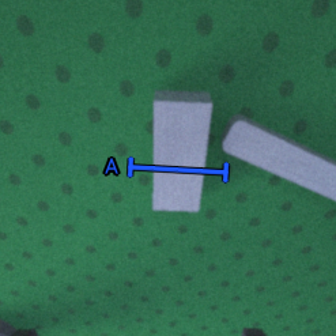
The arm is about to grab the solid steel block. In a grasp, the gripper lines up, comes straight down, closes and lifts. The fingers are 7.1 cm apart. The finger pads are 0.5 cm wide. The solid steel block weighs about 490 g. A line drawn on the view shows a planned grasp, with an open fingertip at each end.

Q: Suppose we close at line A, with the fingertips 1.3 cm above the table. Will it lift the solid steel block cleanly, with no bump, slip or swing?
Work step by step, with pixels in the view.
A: Open fingertips: (130, 167) and (225, 172)
Way in: clear.
The fingers overlap it by 0.9 cm from their tips.
Width at the pads: 3.5 cm
Once gripped, the pads press on it head-on.
Weight: about 490 g
Center of mass: (178, 156), 0.9 cm horizontally from the middle of where it's gripped
The pads can hold that.
Answer: Yes
